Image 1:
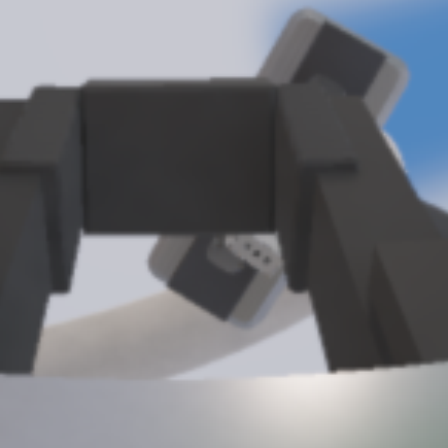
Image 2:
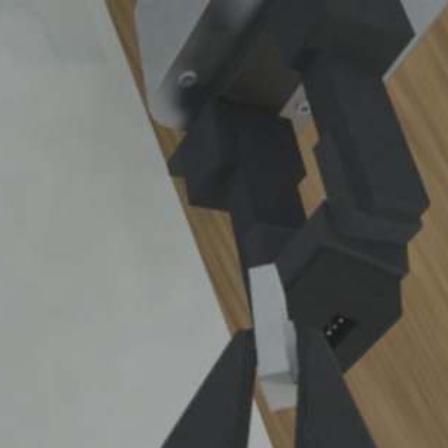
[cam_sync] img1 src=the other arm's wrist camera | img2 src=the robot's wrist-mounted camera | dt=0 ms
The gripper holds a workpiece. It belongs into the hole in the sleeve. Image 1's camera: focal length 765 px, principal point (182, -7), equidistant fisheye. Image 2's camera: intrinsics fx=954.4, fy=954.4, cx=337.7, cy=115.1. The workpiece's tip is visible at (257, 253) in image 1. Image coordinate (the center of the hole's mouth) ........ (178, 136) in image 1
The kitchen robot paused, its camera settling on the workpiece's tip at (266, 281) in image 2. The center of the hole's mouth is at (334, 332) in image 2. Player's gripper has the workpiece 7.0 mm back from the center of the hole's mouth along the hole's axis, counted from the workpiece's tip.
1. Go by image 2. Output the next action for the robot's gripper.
Tilt the workpiece's tail end 8.7 deg left and 4.0 deg closer to the camera, pivoting on its tip. Twist it 38.9 deg clockwise, as seen from its tail end. Move the workpiece 14.2 mm right and 23.9 mm farther from the camera. Then push it straight in.
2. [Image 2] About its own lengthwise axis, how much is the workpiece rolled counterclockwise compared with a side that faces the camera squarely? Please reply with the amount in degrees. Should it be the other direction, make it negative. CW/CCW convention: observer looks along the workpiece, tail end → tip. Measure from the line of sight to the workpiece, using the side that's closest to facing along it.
6.9
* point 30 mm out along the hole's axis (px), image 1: (177, 113)
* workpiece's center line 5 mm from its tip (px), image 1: (254, 241)
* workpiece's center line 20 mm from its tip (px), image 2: (277, 371)
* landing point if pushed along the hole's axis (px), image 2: (268, 254)
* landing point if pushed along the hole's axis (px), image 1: (261, 265)
